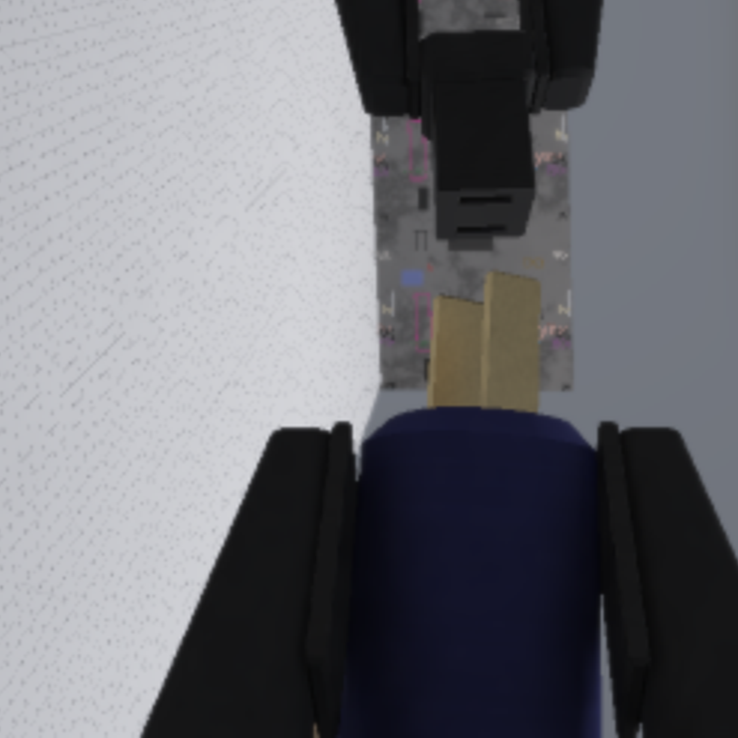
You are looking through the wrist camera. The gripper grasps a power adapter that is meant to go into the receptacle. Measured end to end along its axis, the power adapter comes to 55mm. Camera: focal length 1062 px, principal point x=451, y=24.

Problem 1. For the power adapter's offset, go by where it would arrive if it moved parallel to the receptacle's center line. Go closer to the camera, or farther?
Farther.
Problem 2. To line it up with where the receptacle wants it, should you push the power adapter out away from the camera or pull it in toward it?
Push out
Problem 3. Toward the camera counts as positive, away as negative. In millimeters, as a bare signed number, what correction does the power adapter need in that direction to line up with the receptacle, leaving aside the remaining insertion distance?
-22
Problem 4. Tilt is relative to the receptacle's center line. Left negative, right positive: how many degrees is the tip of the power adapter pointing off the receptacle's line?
6°
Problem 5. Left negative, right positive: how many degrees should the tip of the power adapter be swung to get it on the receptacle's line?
-6°
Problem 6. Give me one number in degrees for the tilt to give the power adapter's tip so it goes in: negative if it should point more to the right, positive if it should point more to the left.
+6°
